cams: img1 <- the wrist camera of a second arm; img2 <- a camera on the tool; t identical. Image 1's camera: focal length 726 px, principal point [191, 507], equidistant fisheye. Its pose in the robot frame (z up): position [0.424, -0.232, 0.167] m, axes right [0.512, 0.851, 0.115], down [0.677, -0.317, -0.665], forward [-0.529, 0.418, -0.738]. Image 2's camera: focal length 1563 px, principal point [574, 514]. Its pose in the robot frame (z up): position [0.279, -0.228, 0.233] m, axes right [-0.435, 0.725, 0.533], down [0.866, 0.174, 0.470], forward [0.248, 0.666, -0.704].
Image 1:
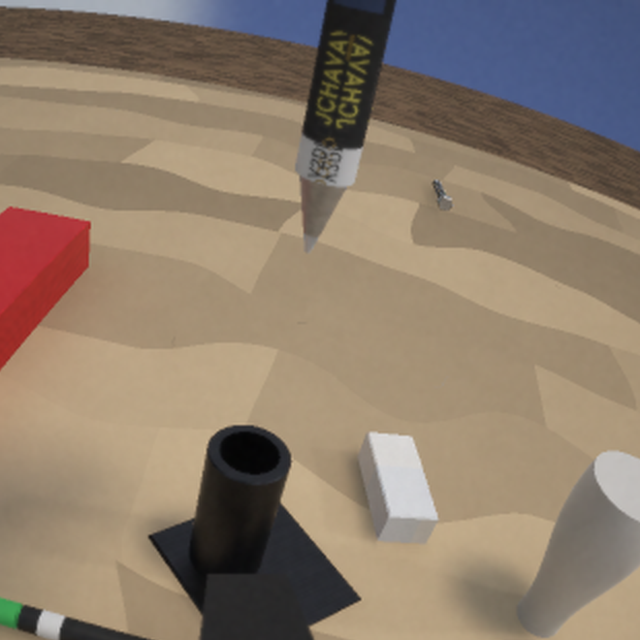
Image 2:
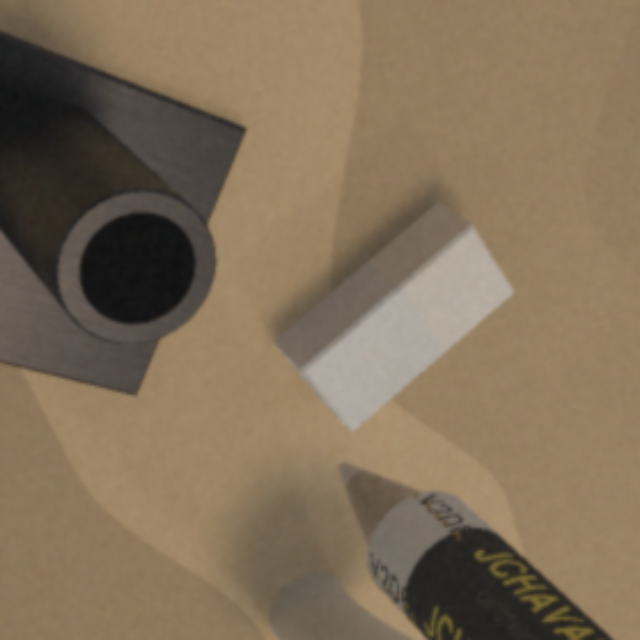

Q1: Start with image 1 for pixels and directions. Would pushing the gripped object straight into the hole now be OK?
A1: No. Shift the gripped object 2.2 mm left and 2.1 mm to the near side. Then slide it straight in.

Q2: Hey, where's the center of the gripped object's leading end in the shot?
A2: [307, 251]

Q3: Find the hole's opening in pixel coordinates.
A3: [249, 452]

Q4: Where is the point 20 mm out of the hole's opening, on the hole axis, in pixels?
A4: [264, 390]

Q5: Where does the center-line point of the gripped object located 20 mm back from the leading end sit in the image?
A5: [327, 163]

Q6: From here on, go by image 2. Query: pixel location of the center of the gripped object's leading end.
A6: [343, 467]

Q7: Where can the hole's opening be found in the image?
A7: [138, 269]

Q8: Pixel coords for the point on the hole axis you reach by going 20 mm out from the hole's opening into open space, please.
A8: [193, 328]

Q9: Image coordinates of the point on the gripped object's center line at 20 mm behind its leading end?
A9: [433, 556]

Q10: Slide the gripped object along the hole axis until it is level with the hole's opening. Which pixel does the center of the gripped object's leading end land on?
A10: [159, 275]

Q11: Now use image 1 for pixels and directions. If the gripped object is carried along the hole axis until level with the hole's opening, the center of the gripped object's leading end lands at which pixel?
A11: [259, 449]

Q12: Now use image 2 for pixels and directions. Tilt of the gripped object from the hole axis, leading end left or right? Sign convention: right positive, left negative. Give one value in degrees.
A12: -1

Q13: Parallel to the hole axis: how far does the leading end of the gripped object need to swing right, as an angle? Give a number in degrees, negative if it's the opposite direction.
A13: +1
